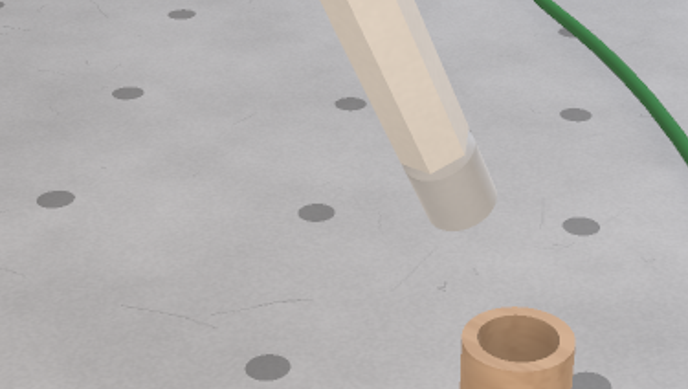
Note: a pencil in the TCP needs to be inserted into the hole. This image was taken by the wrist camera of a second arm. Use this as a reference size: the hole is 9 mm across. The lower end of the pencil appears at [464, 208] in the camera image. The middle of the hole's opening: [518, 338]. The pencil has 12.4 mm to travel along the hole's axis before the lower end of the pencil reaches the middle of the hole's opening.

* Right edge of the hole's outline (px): [560, 340]
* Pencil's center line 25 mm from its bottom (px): [385, 38]
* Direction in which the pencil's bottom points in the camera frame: [0.30, 0.64, 0.71]
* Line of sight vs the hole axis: 56 degrees
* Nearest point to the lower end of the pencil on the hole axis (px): [524, 238]
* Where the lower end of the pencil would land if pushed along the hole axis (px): [461, 305]
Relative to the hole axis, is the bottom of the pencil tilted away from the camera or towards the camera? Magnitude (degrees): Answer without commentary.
Away, 20 degrees
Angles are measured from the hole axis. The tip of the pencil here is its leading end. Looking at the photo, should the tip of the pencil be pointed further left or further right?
It should be pointed further left.
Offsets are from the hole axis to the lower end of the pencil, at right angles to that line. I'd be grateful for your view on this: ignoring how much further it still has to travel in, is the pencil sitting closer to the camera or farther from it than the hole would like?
farther
